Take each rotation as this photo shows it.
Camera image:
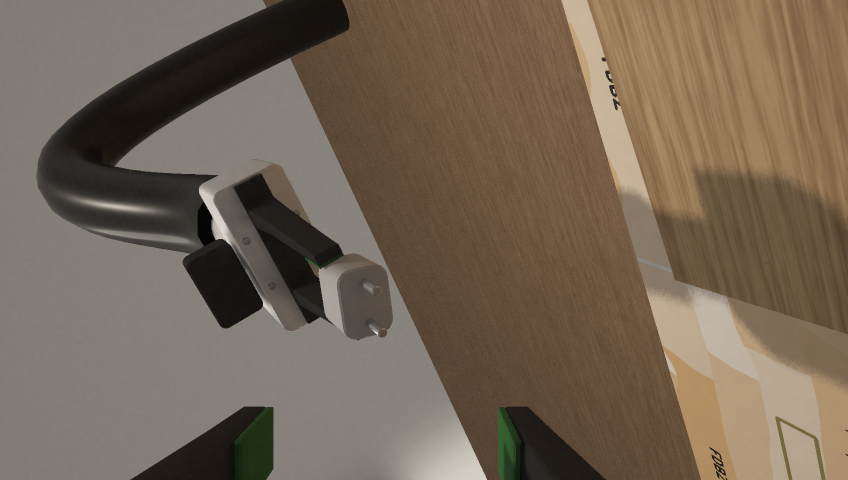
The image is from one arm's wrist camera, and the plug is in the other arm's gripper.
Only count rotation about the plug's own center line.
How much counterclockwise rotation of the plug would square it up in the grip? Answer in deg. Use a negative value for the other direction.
+18
